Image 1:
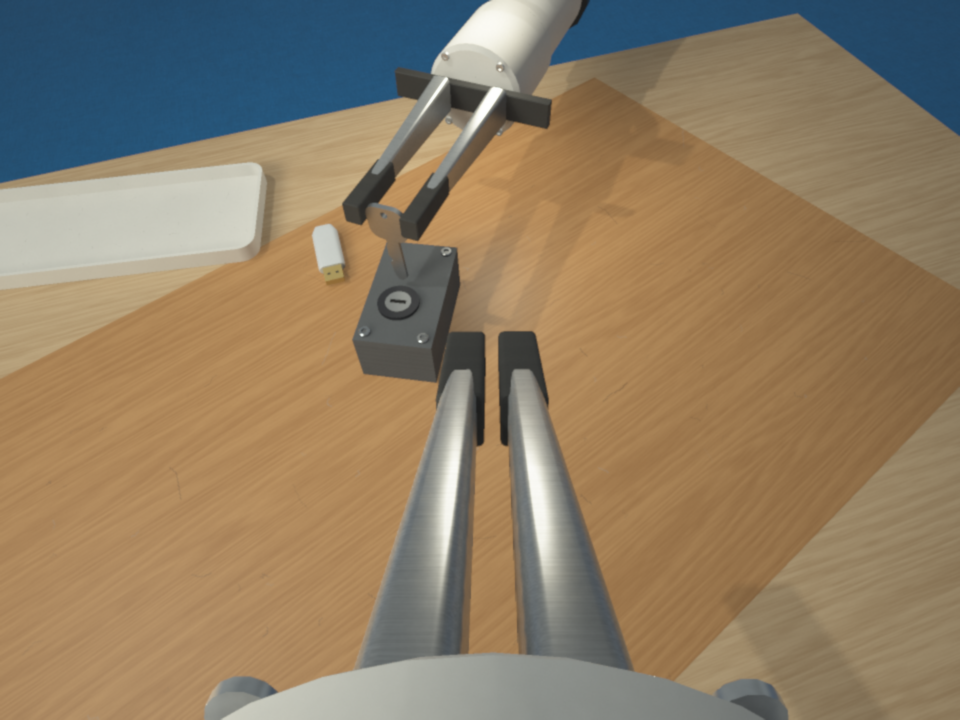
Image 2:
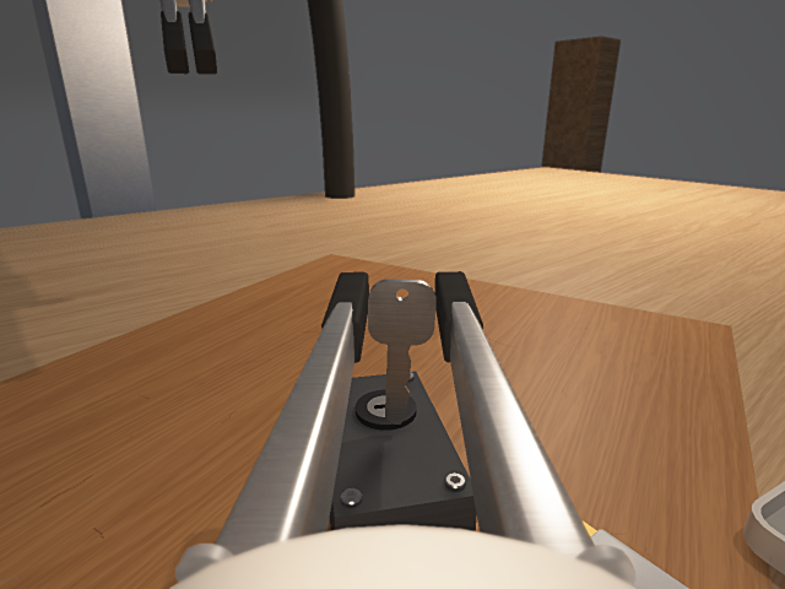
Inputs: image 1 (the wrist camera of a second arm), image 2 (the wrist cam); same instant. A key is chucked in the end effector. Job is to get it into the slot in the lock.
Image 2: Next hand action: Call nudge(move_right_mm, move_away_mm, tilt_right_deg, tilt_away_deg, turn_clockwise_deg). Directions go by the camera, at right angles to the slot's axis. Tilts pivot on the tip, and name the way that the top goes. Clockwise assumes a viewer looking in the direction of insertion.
nudge(-4.0, 14.4, -2, -2, -13)
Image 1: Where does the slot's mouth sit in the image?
[398, 301]
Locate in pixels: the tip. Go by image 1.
[402, 278]
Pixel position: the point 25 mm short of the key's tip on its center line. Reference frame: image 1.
[393, 246]
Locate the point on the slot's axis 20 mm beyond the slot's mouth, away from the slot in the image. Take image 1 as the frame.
[392, 276]
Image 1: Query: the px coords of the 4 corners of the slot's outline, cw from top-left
[390, 298], [406, 300], [405, 303], [389, 302]
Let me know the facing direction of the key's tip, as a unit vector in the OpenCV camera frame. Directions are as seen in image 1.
[0.07, 0.56, 0.83]
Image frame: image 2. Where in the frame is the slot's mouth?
[385, 406]
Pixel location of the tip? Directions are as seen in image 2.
[396, 423]
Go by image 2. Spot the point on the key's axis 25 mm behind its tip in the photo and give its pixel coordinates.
[399, 359]
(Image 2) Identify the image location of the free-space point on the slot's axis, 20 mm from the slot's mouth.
[385, 359]
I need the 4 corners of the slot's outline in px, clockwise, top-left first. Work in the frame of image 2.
[373, 405], [397, 402], [398, 406], [374, 409]
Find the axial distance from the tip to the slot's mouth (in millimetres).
2.5 mm
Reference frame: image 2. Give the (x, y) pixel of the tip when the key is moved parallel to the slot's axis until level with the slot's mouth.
[396, 429]
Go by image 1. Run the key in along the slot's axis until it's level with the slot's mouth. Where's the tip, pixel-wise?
[402, 281]
